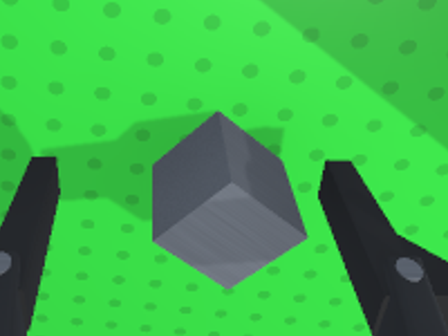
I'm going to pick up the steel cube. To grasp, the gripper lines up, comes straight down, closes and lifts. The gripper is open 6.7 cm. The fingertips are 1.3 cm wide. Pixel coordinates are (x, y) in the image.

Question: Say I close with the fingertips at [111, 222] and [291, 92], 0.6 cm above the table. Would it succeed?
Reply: Yes
